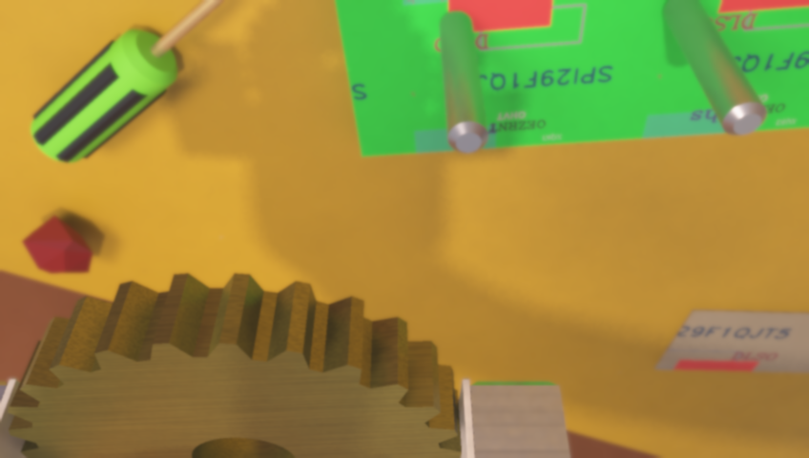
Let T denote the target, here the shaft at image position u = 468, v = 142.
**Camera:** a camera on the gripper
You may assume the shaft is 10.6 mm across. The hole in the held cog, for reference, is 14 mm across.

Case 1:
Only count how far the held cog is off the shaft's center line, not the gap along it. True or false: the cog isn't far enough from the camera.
True
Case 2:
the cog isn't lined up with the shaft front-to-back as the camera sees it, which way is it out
forward, toward the camera
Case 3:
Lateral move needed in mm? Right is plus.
39.2 mm
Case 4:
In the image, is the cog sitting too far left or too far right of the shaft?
Left
